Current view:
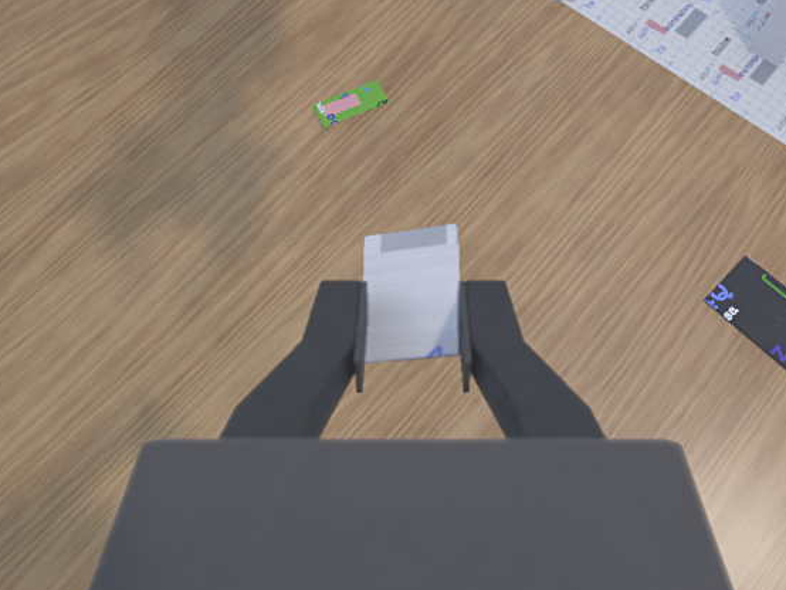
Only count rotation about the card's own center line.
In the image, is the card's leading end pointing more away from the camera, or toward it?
Away
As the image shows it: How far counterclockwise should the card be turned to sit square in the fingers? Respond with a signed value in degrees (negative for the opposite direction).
-21
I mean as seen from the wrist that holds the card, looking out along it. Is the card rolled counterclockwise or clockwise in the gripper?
Counterclockwise
